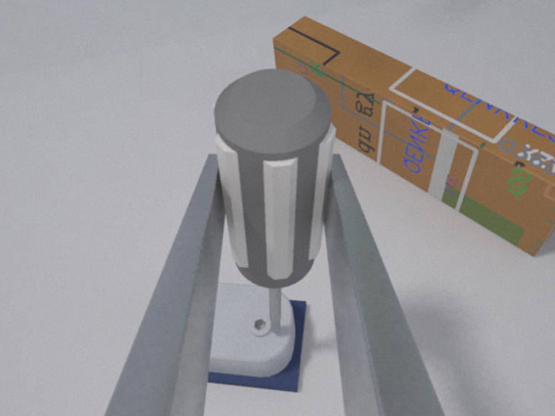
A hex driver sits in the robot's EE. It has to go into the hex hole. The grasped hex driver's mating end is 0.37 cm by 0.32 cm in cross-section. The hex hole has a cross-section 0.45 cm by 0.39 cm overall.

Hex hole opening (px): [260, 324]
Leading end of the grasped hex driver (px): [275, 328]
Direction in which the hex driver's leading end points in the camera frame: [0.01, 0.59, 0.81]
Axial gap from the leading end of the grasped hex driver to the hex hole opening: 1 mm
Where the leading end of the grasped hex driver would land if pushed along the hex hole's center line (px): [275, 330]
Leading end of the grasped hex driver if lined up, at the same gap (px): [259, 323]
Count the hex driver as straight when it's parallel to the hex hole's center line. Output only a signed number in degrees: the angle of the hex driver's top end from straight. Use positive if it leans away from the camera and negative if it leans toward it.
-2
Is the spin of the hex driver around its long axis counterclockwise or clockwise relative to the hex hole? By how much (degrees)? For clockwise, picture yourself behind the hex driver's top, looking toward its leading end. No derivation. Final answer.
Counterclockwise, 8 deg
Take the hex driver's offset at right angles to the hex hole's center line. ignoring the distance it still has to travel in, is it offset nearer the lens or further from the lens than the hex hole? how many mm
nearer the lens, 4 mm
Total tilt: 5 deg
